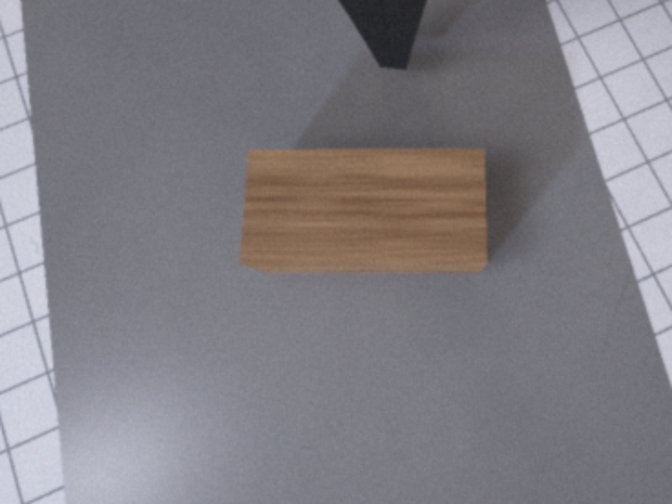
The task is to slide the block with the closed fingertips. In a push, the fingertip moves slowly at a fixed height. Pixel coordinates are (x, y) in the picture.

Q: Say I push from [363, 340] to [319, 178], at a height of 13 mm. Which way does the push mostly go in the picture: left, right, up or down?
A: up

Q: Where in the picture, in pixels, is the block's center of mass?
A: [370, 214]

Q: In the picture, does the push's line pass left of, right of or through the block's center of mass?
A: Left of it

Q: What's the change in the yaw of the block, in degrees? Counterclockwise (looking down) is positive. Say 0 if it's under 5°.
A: -42
